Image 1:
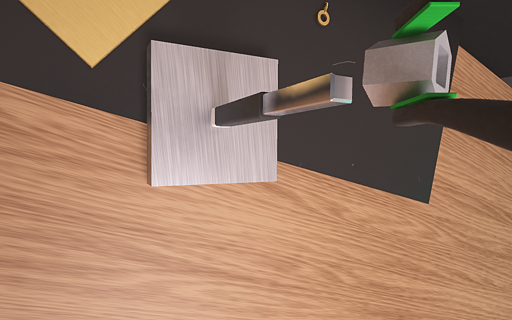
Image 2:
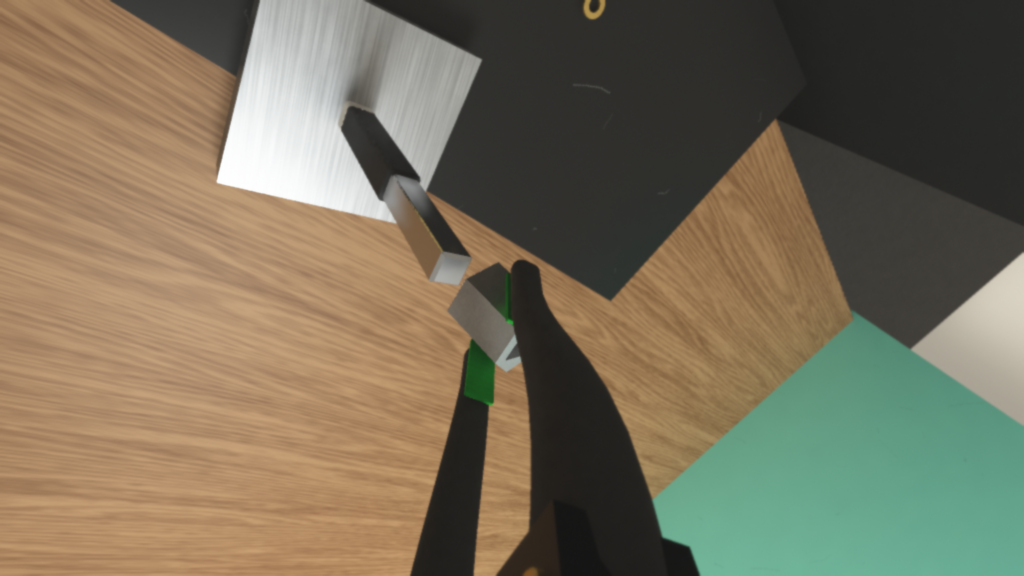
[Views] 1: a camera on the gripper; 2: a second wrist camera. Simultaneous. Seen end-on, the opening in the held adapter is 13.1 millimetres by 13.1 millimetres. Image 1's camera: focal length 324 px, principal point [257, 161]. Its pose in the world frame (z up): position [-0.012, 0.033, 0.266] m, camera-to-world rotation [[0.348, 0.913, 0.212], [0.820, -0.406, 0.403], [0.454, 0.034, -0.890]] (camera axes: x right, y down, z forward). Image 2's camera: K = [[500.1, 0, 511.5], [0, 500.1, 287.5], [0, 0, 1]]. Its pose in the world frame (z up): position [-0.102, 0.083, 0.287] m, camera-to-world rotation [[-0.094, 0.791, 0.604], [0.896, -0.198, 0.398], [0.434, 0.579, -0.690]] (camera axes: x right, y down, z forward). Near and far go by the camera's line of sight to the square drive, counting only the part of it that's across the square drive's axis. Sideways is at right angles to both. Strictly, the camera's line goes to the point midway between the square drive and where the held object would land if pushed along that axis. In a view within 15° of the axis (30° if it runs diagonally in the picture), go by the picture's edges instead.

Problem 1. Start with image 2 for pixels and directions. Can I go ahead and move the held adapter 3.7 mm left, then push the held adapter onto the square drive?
Not yet. Swing the held adapter's back end 10° left and 18° closer to the camera, pivoting on its leading end. Turn it 3° counterclockwise, as seen from its back end. Then make that move, and slide it straight on.
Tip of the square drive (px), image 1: [343, 87]
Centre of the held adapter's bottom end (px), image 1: [375, 74]
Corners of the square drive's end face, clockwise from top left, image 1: [334, 74], [352, 76], [352, 100], [334, 98]
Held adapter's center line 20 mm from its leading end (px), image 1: [429, 68]
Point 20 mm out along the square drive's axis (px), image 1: [379, 78]
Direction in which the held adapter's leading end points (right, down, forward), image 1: [-0.73, -0.08, 0.68]
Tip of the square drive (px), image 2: [452, 271]
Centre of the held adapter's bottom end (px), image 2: [478, 292]
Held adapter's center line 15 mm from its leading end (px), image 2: [508, 322]
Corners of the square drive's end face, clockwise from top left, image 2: [444, 256], [470, 261], [458, 285], [433, 281]
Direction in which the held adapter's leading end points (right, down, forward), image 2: [-0.65, -0.63, 0.42]
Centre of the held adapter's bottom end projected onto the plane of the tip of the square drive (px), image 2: [460, 265]
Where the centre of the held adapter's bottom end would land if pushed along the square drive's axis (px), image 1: [347, 81]
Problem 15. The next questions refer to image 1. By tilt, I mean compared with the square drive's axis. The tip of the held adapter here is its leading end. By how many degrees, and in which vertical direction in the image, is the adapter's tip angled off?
8° up
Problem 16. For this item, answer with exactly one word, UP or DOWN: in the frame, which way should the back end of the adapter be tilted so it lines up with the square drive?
UP
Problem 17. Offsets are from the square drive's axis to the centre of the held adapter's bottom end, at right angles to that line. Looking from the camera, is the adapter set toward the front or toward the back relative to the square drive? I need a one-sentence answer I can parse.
It is set toward the back.
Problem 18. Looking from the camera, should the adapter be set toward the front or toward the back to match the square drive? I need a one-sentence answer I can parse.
It should be set toward the front.
